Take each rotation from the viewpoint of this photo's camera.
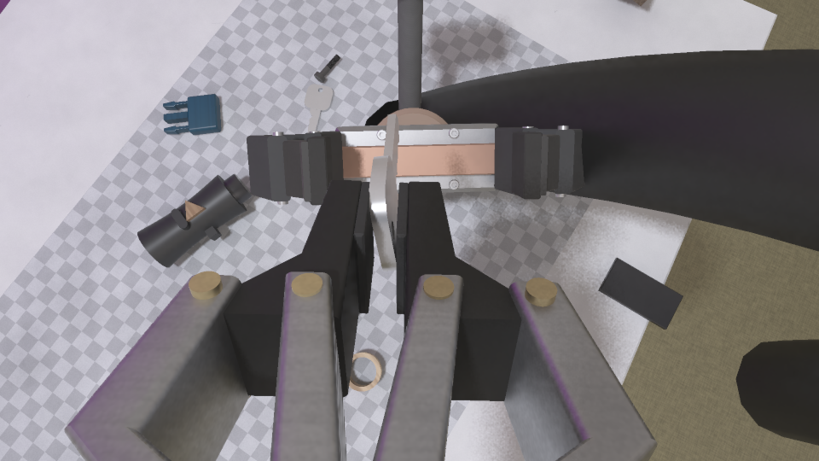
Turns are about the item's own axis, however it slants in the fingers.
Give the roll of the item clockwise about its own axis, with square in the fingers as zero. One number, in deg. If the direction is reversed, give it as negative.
-8
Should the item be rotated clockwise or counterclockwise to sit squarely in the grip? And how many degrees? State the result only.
Clockwise, 8 degrees
